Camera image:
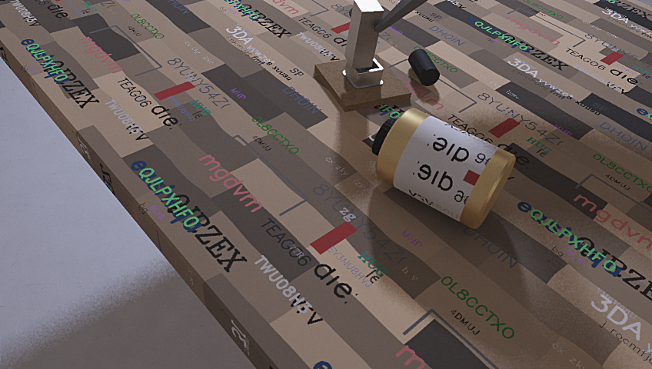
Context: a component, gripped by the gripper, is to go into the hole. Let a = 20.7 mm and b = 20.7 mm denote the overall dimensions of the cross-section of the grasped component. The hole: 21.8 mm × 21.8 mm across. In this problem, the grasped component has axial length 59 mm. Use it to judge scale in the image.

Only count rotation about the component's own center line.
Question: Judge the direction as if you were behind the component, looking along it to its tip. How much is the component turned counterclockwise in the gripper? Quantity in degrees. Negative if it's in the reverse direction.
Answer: -28

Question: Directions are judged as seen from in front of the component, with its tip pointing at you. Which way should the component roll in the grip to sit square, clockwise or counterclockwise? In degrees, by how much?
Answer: 28° clockwise

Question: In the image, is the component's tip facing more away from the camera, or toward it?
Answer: Away

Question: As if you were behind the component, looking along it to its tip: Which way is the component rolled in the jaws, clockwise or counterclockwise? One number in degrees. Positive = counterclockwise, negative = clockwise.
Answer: -28

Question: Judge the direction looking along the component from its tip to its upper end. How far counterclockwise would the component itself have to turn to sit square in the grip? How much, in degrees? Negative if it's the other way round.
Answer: -28
